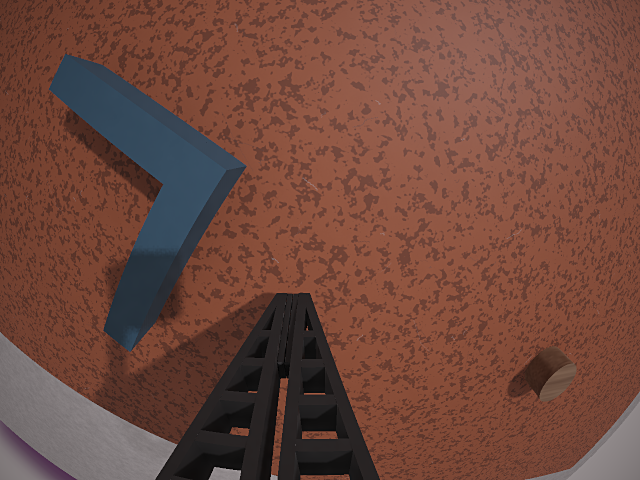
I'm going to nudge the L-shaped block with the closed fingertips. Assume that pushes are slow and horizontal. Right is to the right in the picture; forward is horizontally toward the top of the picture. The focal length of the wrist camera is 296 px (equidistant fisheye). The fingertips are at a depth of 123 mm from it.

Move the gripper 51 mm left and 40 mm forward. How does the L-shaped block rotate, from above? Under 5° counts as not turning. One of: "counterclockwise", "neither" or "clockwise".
neither
